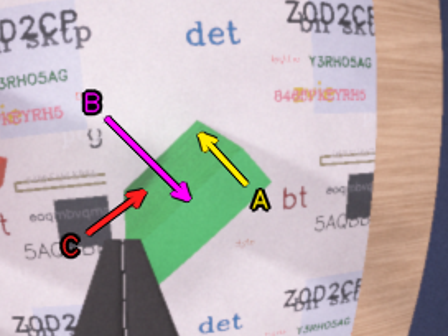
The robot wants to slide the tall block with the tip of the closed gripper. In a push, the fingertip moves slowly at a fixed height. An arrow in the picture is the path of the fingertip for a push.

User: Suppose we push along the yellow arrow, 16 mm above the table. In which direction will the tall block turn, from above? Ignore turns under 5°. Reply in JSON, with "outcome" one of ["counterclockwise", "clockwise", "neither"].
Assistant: {"outcome": "counterclockwise"}
